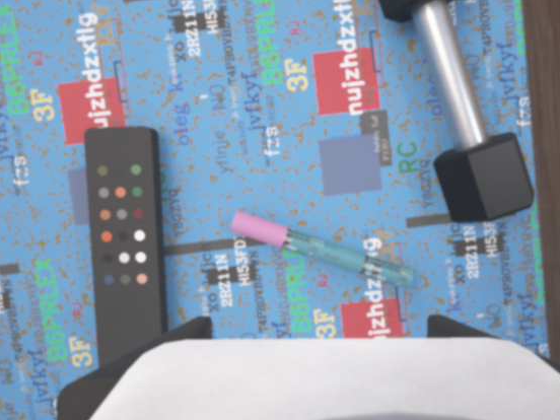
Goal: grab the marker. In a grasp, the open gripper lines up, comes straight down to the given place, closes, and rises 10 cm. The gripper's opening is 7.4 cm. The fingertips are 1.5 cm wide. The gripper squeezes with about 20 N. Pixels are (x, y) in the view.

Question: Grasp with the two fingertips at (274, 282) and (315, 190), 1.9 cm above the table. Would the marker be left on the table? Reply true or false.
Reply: true
